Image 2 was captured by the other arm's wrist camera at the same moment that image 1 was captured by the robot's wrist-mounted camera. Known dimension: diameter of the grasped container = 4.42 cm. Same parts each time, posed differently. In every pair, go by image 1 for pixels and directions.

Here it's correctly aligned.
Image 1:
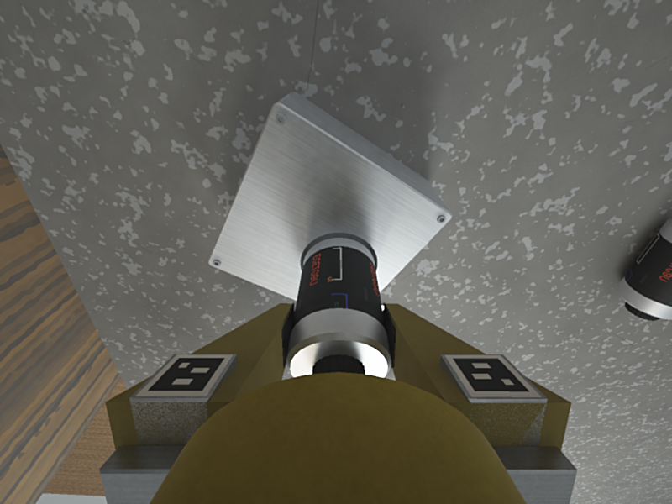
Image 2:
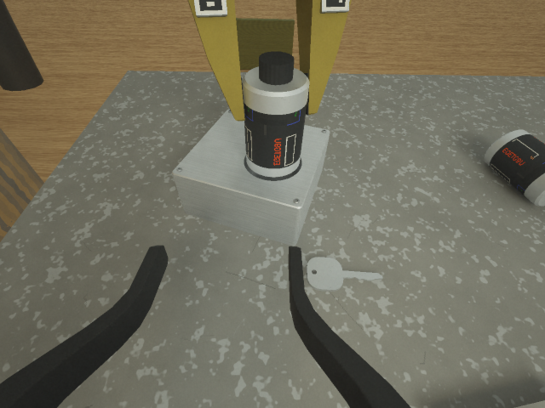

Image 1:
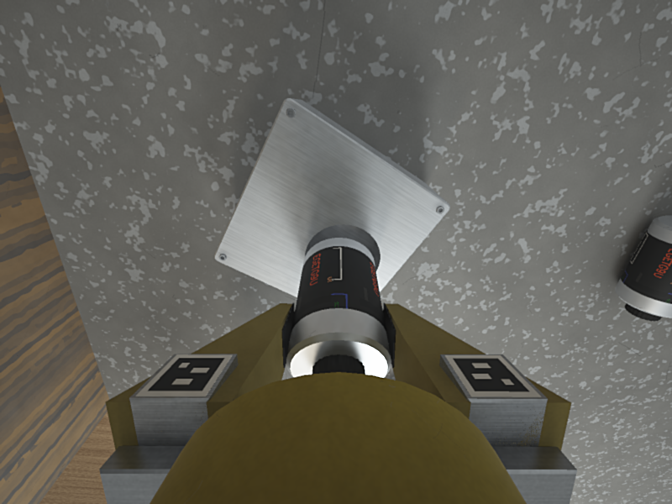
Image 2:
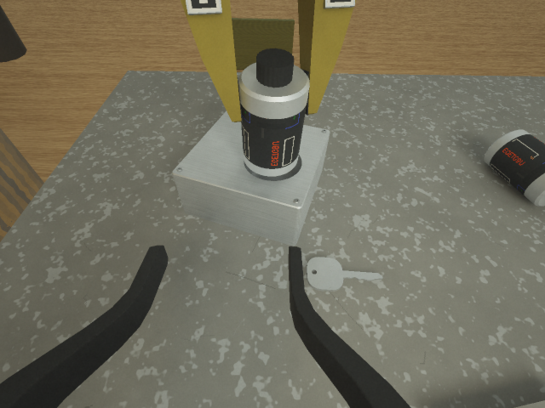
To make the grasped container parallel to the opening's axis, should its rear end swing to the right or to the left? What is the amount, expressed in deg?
1 deg right
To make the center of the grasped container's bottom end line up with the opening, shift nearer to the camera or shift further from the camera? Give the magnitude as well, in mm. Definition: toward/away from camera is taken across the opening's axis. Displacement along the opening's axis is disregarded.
1.3 mm nearer
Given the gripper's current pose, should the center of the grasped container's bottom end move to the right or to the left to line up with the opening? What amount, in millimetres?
2.4 mm right
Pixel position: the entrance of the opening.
(342, 259)
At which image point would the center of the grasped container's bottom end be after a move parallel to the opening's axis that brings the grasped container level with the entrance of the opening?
(338, 261)

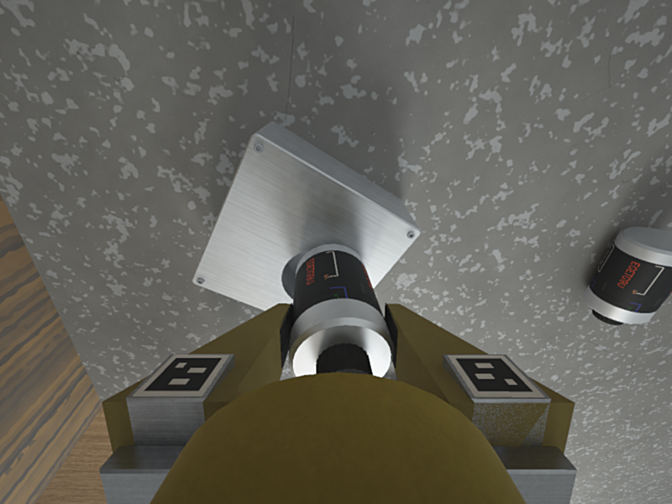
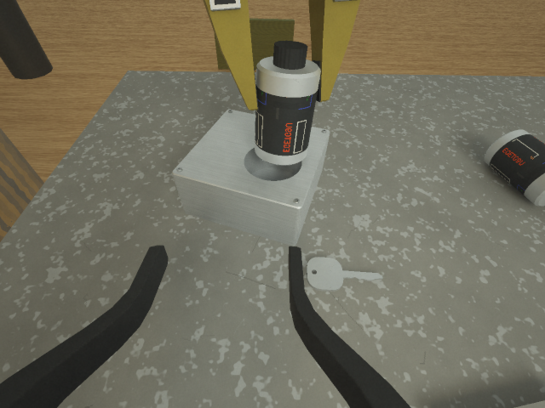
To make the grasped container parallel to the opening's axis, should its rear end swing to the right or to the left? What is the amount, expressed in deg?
3 deg left
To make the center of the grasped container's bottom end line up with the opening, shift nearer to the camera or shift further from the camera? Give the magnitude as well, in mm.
7.5 mm further
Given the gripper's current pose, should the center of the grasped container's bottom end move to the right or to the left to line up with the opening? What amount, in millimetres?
7.9 mm left
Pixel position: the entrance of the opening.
(318, 280)
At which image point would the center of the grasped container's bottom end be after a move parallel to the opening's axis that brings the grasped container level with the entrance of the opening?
(330, 271)
